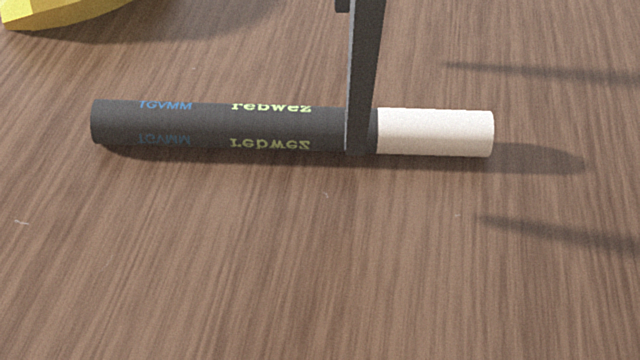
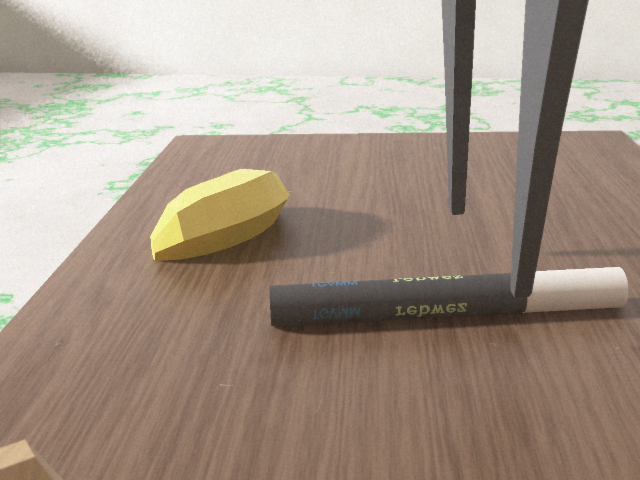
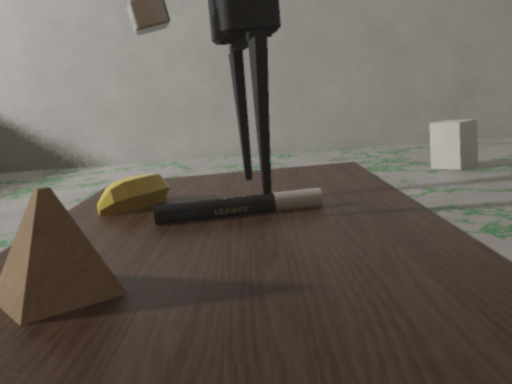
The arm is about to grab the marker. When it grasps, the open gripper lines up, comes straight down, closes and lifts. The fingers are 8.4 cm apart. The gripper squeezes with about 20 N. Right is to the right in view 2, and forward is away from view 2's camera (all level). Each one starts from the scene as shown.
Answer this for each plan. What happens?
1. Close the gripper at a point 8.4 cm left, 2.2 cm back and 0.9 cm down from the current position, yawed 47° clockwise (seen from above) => It slips out as the fingers close.
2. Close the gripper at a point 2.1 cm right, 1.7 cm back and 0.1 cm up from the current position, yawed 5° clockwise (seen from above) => The fingers miss it, and close on air.
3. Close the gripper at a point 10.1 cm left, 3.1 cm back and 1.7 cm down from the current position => The fingers miss it, and close on air.
